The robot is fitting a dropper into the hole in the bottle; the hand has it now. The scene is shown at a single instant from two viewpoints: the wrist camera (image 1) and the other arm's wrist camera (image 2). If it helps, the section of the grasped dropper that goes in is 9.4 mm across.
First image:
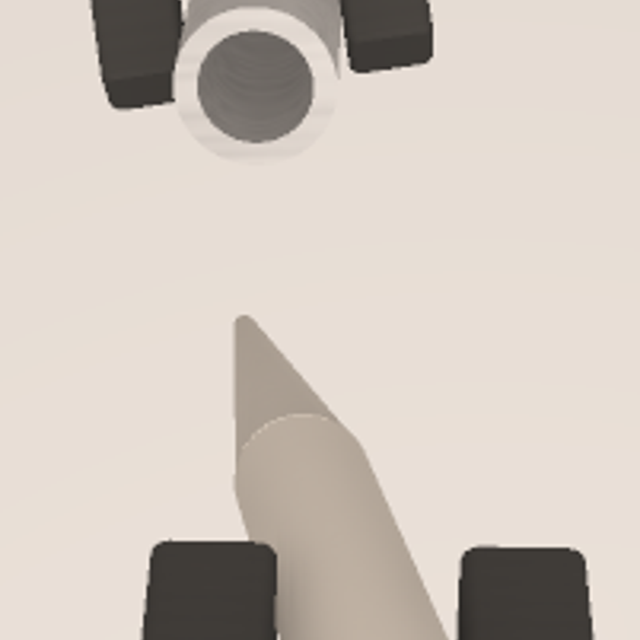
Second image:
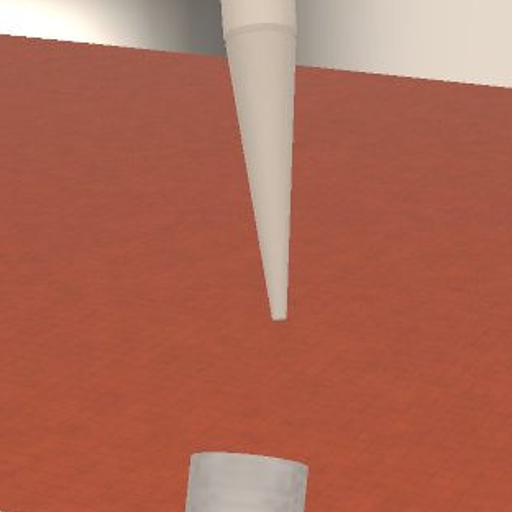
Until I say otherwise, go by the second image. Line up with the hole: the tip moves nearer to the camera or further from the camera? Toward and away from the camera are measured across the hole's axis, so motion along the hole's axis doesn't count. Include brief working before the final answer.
The second image: tip at [279, 319], hole at [249, 462]
The first image: tip at [244, 326], hole at [255, 87]
Let g be the gap along the axis, d the offset away from the second image's camera, and s the offset to the right in the second image
s ≈ 1.9 mm
In the second image it looks 19.4 mm out along the axis: 0.99 g - 0.13 d = 19.4
In the first image it looks 19.7 mm out along the axis: 0.32 g + 0.91 d + 0.25 s = 19.7
Solving: g = 21.4 mm, d = 13.6 mm
Answer: nearer

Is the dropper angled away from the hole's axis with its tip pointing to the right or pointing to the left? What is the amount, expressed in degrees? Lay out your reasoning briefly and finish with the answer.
Tip at [279, 319]
30 mm back along its center line: [264, 95]
If it were straight, that would be at [301, 102]
The difference has a component of 37.5 px to the left
At about 7.45 px/mm, that's 37.5 / 7.45 = 5.0 mm
Its tail end leans asin(5.0 / 30) = 10° that way, so its tip points to the right
Answer: right, 10 deg

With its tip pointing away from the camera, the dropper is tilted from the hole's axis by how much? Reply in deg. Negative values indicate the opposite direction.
5
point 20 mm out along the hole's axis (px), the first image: [245, 166]
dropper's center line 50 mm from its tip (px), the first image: [325, 540]
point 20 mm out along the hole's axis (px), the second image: [265, 303]
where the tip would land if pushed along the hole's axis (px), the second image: [263, 476]
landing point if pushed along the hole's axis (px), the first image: [255, 232]
